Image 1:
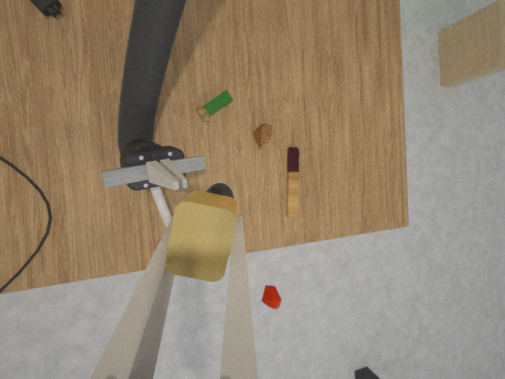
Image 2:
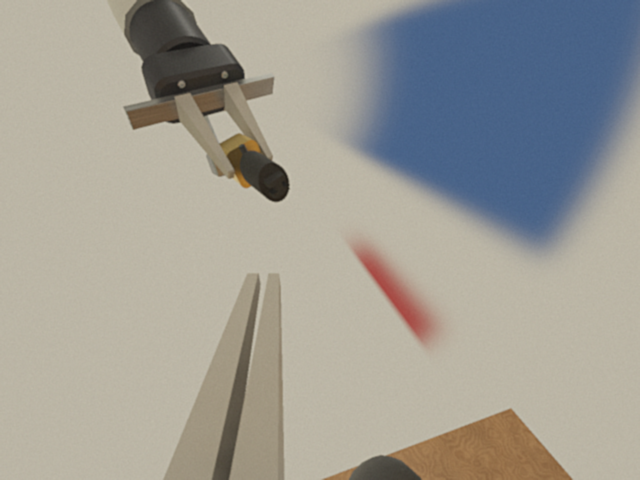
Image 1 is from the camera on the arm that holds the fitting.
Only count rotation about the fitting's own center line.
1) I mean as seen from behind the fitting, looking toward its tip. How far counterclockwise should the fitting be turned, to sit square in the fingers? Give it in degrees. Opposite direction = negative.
12
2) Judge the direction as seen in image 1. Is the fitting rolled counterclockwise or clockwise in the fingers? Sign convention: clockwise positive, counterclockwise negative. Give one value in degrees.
12
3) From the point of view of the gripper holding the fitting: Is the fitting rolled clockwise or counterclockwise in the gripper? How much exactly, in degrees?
Clockwise, 12°
